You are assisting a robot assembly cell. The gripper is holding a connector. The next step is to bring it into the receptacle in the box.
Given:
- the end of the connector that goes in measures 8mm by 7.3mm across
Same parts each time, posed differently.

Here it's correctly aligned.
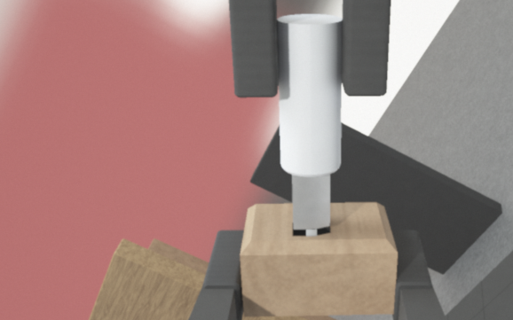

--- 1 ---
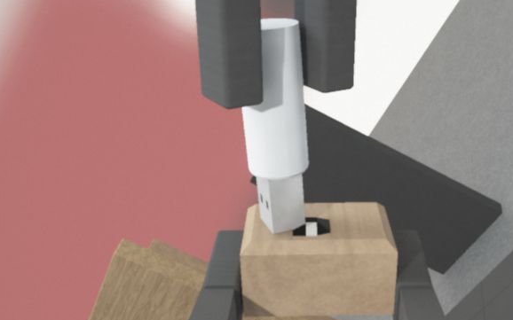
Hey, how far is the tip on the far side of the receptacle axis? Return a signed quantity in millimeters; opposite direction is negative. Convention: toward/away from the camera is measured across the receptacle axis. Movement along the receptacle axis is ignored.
1.0

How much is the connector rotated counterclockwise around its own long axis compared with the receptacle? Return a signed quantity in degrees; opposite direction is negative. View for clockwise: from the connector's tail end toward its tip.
21.5

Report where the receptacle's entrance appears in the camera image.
(311, 226)

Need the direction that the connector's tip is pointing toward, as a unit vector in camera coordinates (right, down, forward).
[0.05, 0.90, 0.44]

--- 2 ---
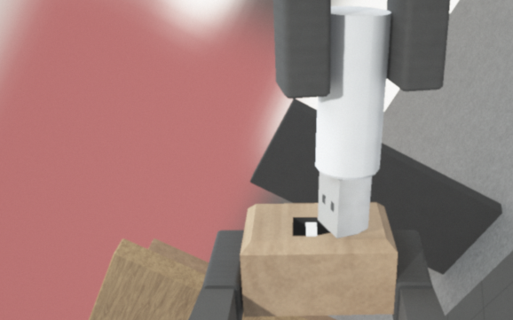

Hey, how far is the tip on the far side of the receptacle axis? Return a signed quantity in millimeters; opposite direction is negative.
-7.0

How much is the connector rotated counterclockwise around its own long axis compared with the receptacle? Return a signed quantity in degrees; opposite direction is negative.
24.2

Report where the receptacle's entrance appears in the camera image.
(311, 226)

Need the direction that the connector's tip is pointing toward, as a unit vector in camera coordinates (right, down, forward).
[-0.03, 0.90, 0.43]

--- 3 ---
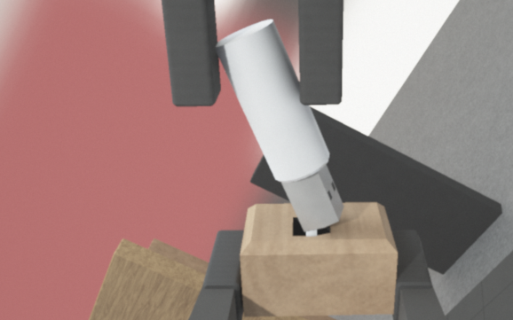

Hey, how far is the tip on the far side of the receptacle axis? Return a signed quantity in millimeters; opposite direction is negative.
0.1

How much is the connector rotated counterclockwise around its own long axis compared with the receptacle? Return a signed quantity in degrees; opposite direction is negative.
-15.2

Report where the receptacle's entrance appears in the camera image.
(311, 226)

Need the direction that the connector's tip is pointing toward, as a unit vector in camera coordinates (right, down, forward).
[0.37, 0.83, 0.41]
